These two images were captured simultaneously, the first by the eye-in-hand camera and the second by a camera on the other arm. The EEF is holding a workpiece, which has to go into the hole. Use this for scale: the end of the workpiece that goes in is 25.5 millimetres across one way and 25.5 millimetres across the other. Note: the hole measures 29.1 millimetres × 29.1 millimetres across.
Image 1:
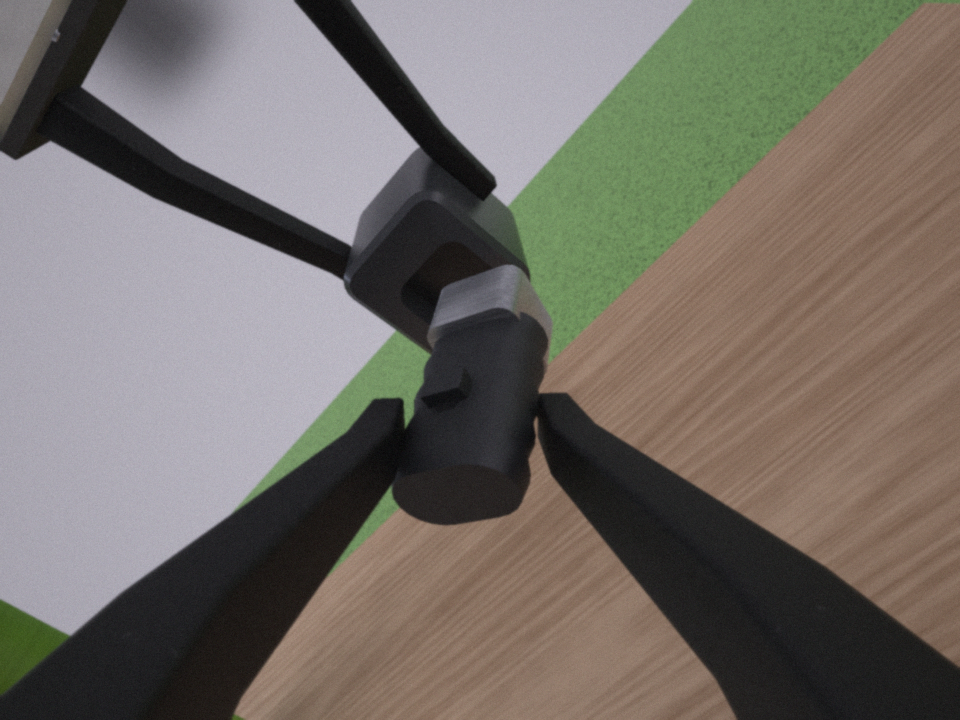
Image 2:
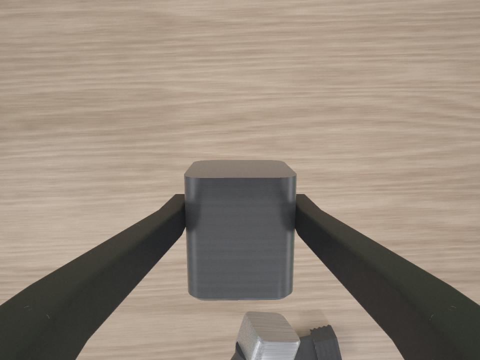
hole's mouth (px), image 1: (455, 293)
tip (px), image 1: (497, 307)
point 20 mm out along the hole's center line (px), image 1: (456, 323)
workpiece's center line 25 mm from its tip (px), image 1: (483, 370)
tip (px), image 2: (272, 325)
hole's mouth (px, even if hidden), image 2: (241, 269)
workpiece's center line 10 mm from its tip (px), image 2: (266, 342)
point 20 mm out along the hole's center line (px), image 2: (241, 304)
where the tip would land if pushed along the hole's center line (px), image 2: (273, 268)
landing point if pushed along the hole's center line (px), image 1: (489, 259)
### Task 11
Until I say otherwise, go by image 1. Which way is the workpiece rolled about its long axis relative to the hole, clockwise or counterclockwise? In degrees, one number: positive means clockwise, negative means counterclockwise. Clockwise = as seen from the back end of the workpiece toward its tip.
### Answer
19
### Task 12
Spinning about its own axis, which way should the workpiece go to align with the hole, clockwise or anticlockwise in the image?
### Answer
It should go anticlockwise.
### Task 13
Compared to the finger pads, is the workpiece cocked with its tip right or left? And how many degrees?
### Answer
11° right
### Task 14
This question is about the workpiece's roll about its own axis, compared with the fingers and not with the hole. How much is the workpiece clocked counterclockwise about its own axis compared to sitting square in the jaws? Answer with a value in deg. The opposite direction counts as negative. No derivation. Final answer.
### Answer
28
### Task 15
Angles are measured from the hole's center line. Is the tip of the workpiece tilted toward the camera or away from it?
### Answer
toward
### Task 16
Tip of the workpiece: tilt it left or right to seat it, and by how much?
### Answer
Left by 13°
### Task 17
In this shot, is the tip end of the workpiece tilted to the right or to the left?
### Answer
It's tilted to the right.
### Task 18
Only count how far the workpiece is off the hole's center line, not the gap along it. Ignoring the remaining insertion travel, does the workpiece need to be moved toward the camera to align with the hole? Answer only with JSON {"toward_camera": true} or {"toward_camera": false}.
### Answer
{"toward_camera": false}
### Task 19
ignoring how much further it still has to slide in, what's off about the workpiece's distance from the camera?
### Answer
it's too close
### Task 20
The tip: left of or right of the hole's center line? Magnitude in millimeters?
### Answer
12.1 mm right
